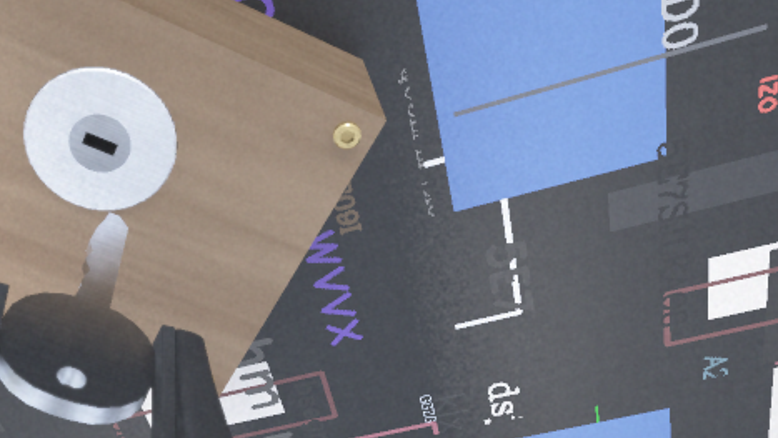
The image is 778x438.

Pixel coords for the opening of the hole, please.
(99, 143)
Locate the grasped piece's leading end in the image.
(112, 218)
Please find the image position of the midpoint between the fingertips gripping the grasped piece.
(83, 313)
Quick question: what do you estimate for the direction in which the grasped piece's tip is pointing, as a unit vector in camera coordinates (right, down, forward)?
[0.04, -0.56, 0.83]
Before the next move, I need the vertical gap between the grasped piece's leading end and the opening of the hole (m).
0.015
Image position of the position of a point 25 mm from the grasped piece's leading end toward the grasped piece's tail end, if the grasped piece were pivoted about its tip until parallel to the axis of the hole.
(93, 296)
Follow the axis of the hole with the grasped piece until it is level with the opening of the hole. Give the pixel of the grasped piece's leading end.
(121, 181)
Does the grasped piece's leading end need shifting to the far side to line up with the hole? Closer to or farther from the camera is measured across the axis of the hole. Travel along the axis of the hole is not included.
No
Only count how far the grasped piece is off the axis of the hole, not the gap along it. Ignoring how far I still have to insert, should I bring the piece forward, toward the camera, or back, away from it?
I should bring it forward.
